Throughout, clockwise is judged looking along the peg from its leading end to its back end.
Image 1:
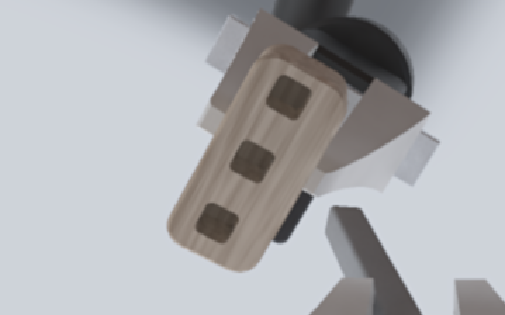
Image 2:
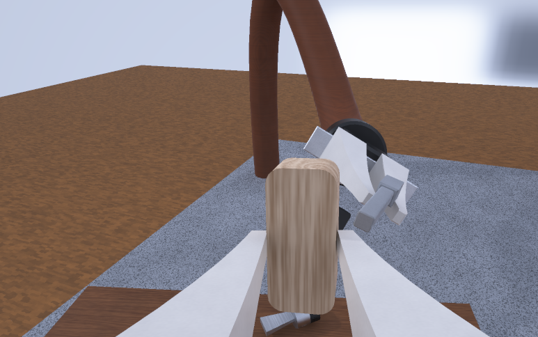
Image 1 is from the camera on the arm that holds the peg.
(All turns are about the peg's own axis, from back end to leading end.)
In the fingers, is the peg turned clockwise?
No

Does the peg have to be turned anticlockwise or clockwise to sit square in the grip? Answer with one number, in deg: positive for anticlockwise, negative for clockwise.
-13.6
